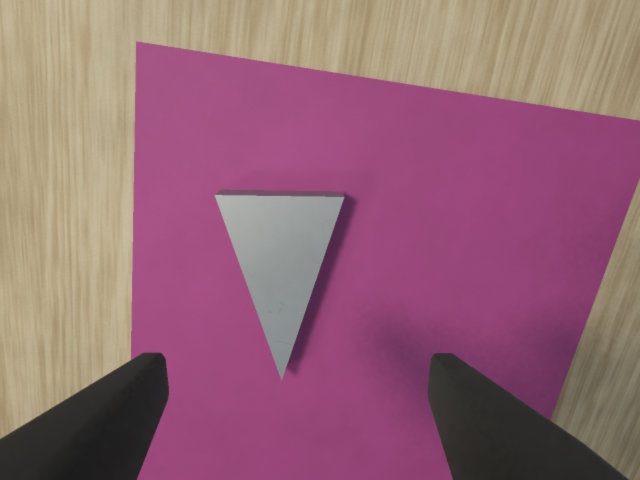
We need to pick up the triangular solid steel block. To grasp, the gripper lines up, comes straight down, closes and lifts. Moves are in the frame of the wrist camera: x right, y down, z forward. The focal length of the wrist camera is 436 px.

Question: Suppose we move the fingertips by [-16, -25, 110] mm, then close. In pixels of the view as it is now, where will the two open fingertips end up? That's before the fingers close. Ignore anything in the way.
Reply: [210, 260] and [344, 261]

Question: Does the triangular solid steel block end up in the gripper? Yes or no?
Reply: Yes
